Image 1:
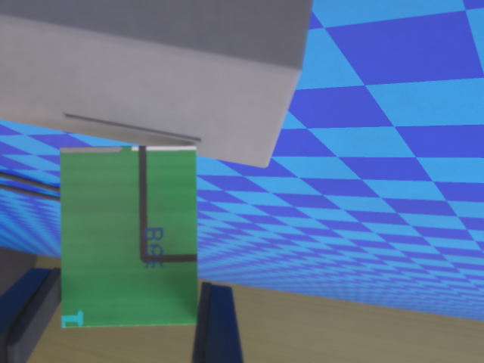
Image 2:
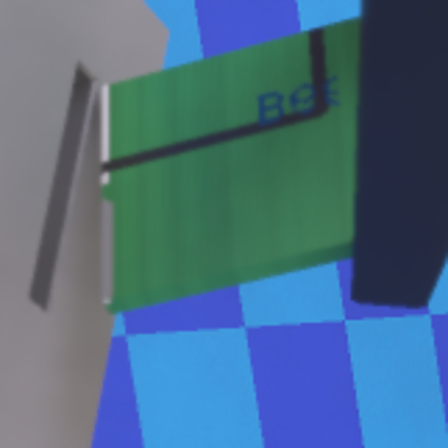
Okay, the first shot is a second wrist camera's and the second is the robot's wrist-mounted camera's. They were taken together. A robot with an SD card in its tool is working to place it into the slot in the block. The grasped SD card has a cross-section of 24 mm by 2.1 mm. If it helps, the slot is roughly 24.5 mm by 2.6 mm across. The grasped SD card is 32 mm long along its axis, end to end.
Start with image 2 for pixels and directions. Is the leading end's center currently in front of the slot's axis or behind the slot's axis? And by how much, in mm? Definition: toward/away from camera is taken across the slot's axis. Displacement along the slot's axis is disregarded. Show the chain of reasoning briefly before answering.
Image 2: leading end at (104, 198), slot at (64, 185)
Image 1: leading end at (129, 146), slot at (131, 128)
Let g be the gap along the axis, d the offset away from image 2's camera, and s the offset downward in image 2
s ≈ 1.9 mm
In image 2 it looks 3.2 mm out along the axis: 0.83 g + 0.56 d = 3.2
In image 1 it looks 0.3 mm across the axis (right is positive): 0.81 d - 0.58 s = 0.3
Solving: g = 2.7 mm, d = 1.7 mm
Answer: behind, 1.7 mm
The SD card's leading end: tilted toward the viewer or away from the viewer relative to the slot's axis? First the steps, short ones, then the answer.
If it were straight, the SD card would be seen about 57° from end-on
It's seen about 74° from end-on
Its rear end leans 74 - 57 = 17° away from the viewer, so its leading end points toward the viewer
Answer: toward
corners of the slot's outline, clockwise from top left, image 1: (61, 112), (199, 138), (200, 142), (65, 118)
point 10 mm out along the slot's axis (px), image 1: (118, 182)
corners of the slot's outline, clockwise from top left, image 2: (79, 63), (95, 80), (48, 312), (30, 297)
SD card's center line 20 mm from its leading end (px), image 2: (324, 142)
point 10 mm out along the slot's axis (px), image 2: (158, 160)
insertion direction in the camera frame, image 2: [-0.82, 0.08, 0.57]
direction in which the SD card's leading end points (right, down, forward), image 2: [-0.94, 0.17, 0.31]
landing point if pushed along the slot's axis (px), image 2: (80, 204)
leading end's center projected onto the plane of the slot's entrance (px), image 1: (132, 132)
